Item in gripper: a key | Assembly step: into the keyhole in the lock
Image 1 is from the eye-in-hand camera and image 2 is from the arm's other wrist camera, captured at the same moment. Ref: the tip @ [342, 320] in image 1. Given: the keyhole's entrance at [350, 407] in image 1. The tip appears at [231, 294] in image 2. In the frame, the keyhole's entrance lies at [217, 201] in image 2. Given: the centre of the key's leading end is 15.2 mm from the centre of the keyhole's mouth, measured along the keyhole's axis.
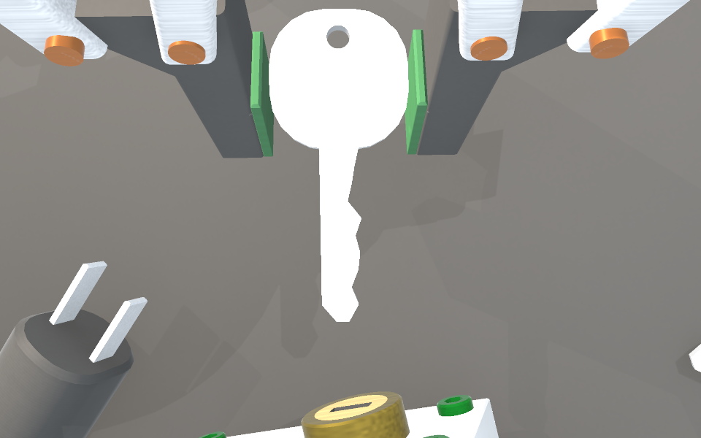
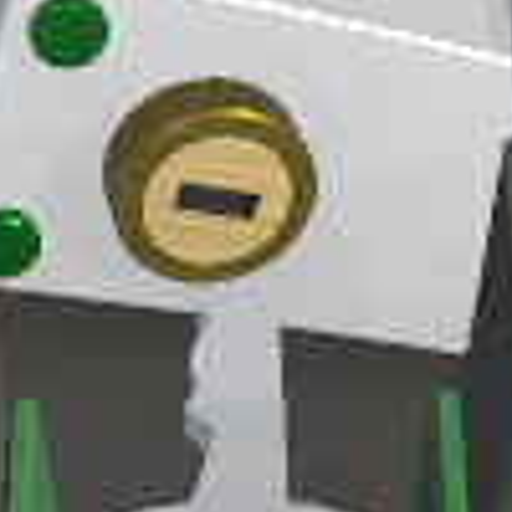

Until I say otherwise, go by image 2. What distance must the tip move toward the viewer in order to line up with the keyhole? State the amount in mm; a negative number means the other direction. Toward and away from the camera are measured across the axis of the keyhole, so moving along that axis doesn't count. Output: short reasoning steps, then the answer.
Image 2: tip at [231, 294], keyhole at [217, 201]
Image 1: tip at [342, 320], keyhole at [350, 407]
Let g be the gap along the axis, d the offset away from image 2's camera, and s the offset to the right in image 2
s ≈ -1.8 mm
In image 2 it looks 7.5 mm out along the axis: 0.56 g + 0.83 d + 0.01 s = 7.5
In image 1 it looks 14.6 mm out along the axis: 0.97 g + 0.22 d - 0.06 s = 14.6
Solving: g = 15.2 mm, d = -1.2 mm
So: -1.2
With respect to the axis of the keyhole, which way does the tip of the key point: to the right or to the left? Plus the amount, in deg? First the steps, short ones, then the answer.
Tip at [231, 294]
20 mm back along its center line: [233, 436]
If it were straight, that would be at [292, 447]
The difference has a component of 49.6 px to the left
At about 13.81 px/mm, that's 49.6 / 13.81 = 3.6 mm
Its back end leans asin(3.6 / 20) = 10° that way, so its tip points to the right
So: 10° right
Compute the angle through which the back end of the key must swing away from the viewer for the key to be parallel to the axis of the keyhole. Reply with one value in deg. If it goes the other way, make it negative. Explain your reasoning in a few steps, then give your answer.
Tip at [231, 294]
20 mm back along its center line: [233, 436]
If it were straight, that would be at [292, 447]
The difference has a component of 27.6 px toward the viewer
At about 10.22 px/mm, that's 27.6 / 10.22 = 2.7 mm
Its back end leans asin(2.7 / 20) = 8° that way, so its tip points away from the viewer
So: 8
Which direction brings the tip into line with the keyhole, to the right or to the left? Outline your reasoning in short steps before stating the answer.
Tip at [231, 294], keyhole at [217, 201]
Gap along the axis ≈ 15.2 mm
Pushed straight in, it lands at [193, 197]
Its miss has a component of 21.0 px to the left
Scale that way ≈ 11.51 px/mm
Offset = 21.0 / 11.51 = 1.8 mm
So: right
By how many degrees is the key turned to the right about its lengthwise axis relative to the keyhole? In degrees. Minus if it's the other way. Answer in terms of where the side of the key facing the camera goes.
-19
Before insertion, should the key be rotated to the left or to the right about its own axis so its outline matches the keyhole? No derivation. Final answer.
right
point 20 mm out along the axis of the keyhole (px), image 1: [325, 296]
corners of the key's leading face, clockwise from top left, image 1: [336, 319], [349, 319], [349, 321], [336, 321]
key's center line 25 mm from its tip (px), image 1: [340, 178]
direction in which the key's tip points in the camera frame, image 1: [0.02, 1.00, 0.03]
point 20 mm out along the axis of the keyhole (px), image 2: [271, 331]
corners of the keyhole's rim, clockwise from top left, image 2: [181, 181], [262, 194], [252, 220], [171, 208]
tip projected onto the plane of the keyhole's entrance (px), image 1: [362, 405]
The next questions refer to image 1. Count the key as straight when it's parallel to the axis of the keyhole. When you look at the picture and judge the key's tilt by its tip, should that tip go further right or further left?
The tip should go further right.
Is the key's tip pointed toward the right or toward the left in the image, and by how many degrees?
Toward the left, 12°
